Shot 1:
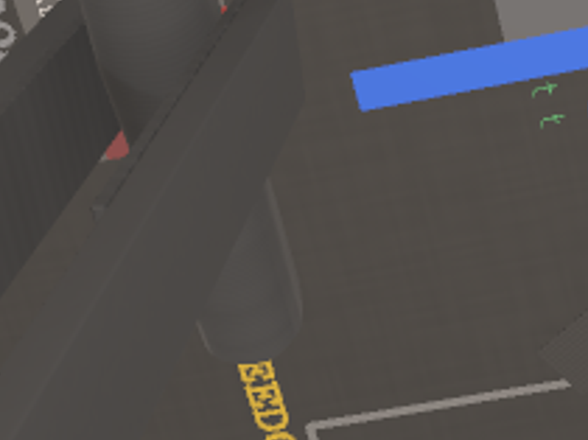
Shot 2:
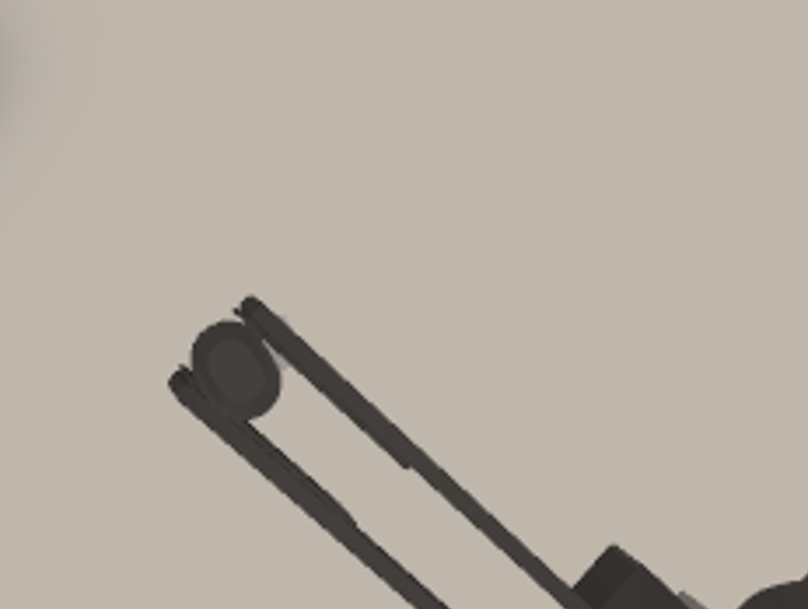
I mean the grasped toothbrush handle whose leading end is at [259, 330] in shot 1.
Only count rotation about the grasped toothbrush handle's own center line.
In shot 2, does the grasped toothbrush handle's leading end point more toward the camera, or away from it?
Toward

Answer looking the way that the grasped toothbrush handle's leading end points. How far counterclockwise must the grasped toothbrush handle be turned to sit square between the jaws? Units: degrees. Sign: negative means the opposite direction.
-16
